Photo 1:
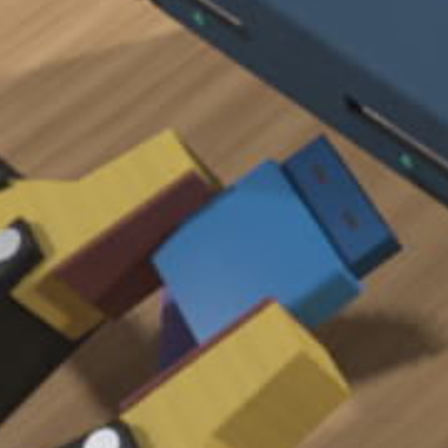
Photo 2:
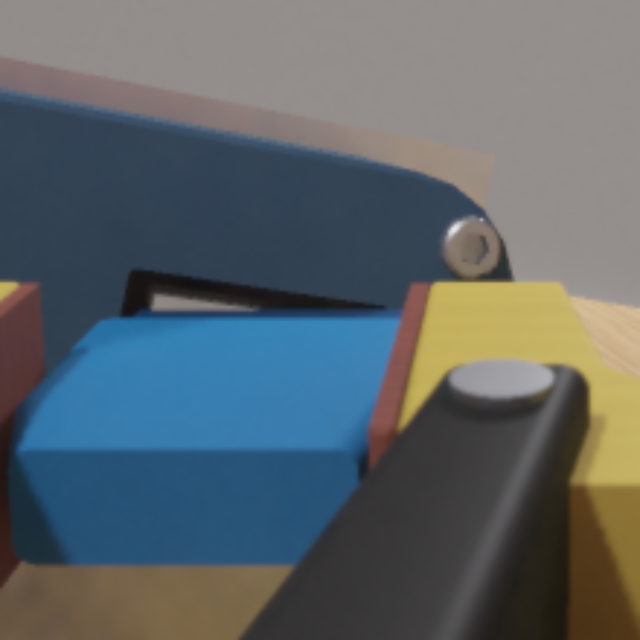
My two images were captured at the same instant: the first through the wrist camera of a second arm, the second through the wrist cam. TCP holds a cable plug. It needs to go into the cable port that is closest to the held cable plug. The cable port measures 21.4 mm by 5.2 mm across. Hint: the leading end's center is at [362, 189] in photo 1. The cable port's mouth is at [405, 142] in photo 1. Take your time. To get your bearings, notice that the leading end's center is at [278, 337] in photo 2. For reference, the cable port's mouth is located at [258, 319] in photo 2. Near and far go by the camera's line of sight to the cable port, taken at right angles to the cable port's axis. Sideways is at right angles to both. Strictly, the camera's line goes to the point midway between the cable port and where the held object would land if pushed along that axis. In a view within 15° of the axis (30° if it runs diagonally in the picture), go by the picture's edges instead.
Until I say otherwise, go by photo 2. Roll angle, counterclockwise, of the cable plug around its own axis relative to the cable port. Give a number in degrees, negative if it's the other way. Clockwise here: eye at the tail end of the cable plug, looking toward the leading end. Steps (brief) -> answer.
Across its leading end, its midline runs from [140, 337] to [416, 337]
Matched to the cable port, that would run from [142, 306] to [412, 367]
So it's rolled about 13° counterclockwise
Answer: 13

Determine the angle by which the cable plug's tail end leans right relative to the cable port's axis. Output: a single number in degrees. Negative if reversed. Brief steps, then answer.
Leading end at [278, 337]
20 mm back along its center line: [217, 448]
If it were straight, that would be at [335, 397]
The difference has a component of 115.0 px left
At about 16.59 px/mm, that's 115.0 / 16.59 = 6.9 mm
Its tail end leans asin(6.9 / 20) = 20° that way, so its leading end points right
Answer: -20

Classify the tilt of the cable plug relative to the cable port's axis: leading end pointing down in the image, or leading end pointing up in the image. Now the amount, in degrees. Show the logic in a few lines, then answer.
Leading end at [278, 337]
20 mm back along its center line: [217, 448]
If it were straight, that would be at [335, 397]
The difference has a component of 46.0 px down in the image
At about 16.4 px/mm, that's 46.0 / 16.4 = 2.8 mm
Its tail end leans asin(2.8 / 20) = 8° that way, so its leading end points up in the image
Answer: up, 8 deg

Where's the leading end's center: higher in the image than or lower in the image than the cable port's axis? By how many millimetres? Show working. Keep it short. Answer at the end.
Leading end at [278, 337], cable port at [258, 319]
Gap along the axis ≈ 8.9 mm
Pushed straight in, it lands at [258, 316]
Its miss has a component of 3.0 px up in the image
Scale that way ≈ 12.29 px/mm
Offset = 3.0 / 12.29 = 0.2 mm
Answer: higher, 0.2 mm
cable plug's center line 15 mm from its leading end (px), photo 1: [270, 256]
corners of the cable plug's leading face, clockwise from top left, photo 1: [322, 131], [335, 147], [404, 249], [392, 234]
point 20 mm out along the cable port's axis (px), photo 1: [307, 251]
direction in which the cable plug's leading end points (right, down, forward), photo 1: [0.80, -0.59, 0.12]
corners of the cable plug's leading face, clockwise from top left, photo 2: [138, 308], [415, 308], [416, 365], [141, 365]
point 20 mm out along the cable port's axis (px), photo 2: [305, 371]
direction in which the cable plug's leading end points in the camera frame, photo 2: [0.00, -0.16, 0.99]
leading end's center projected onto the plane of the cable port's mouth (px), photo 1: [405, 141]

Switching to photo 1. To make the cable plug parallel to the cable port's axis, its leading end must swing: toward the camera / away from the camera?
away

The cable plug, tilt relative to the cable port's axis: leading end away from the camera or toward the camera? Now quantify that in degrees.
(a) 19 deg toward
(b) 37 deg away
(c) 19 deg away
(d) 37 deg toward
a

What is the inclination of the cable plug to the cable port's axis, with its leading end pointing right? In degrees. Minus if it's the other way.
12

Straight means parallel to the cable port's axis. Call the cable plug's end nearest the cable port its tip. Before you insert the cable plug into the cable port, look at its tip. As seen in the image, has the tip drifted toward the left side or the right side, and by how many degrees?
The right side, 12 degrees
